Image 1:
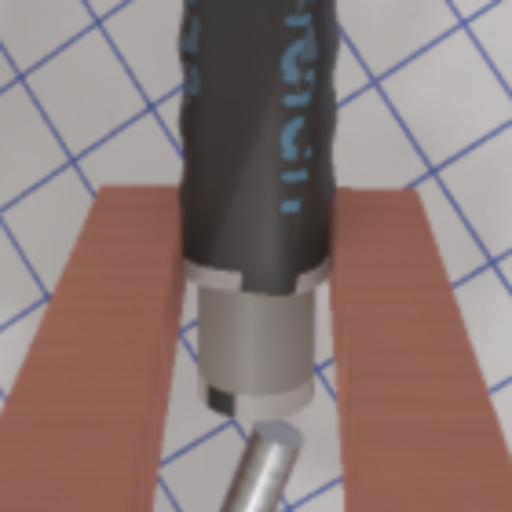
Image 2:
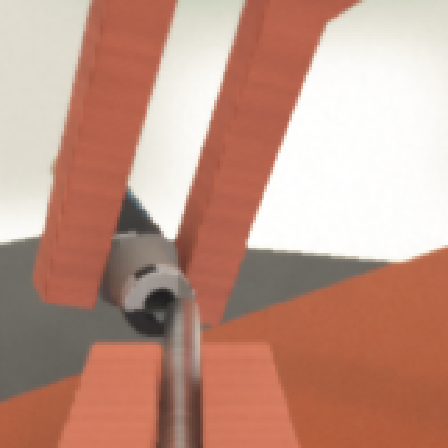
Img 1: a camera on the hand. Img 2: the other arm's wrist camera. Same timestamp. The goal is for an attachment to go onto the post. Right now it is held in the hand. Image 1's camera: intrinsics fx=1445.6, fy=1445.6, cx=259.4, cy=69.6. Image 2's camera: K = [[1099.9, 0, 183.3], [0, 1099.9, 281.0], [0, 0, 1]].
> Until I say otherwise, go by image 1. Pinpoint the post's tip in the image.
[279, 431]

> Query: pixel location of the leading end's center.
[256, 393]

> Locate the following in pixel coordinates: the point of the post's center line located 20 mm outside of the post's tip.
[353, 247]

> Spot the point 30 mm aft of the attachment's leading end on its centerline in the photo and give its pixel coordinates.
[259, 91]

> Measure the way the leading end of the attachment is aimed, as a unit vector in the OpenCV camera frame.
[-0.01, 0.96, 0.29]

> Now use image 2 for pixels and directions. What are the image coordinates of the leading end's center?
[160, 304]

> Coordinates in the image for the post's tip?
[182, 313]

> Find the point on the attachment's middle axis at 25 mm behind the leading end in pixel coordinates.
[119, 243]

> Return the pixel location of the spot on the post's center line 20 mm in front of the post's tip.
[183, 273]

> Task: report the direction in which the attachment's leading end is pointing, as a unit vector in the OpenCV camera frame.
[0.30, 0.40, -0.86]

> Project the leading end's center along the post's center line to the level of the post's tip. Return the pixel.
[159, 311]

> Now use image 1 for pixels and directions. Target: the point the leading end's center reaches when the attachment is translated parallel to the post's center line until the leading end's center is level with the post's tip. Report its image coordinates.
[246, 418]

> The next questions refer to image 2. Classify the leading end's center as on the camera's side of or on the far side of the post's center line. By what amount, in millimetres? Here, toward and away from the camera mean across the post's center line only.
Camera's side, 0.2 mm

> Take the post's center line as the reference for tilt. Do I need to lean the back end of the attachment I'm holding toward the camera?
No.

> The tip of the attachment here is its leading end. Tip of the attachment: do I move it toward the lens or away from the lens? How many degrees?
Toward the lens, 6°

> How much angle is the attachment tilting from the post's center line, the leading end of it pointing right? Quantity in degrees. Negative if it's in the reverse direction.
+18

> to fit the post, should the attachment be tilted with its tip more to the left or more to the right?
left
